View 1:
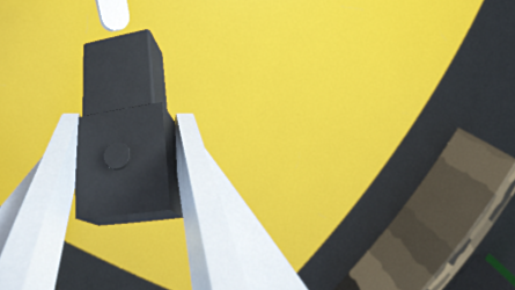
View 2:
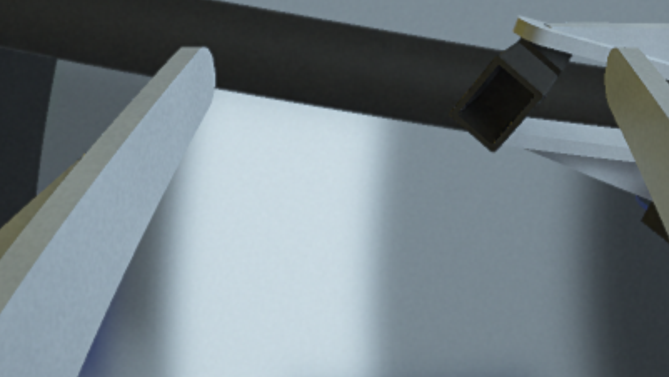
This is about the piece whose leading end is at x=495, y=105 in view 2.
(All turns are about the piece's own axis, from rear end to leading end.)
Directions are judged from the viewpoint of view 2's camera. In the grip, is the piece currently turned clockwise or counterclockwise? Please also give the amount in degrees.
Clockwise, 18°
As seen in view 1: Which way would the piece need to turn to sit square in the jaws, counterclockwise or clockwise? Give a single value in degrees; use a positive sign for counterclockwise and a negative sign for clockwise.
-18
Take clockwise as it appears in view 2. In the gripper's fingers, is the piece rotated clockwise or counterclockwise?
Clockwise
